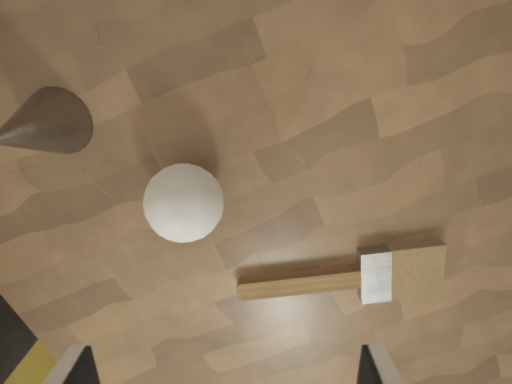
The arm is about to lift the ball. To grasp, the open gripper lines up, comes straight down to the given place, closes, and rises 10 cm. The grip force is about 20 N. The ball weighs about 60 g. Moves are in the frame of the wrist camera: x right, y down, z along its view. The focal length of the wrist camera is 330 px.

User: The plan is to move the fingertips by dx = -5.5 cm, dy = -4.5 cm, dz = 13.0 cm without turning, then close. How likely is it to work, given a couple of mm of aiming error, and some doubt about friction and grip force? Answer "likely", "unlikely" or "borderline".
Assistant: likely
